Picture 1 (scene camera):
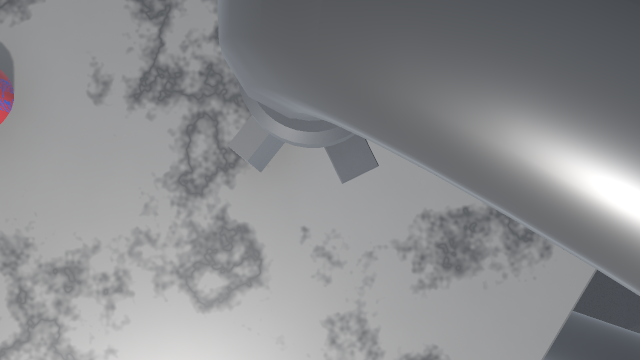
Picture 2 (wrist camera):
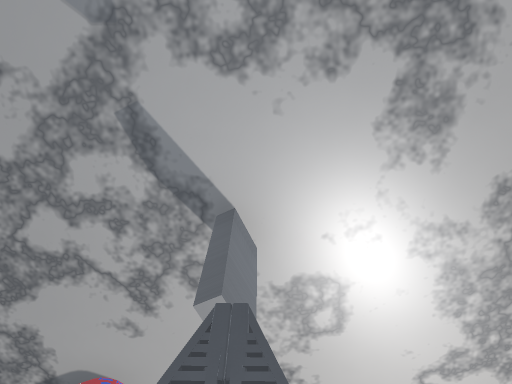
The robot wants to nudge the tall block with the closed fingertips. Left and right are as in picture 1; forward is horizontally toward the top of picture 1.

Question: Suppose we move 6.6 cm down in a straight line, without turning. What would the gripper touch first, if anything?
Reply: Nothing
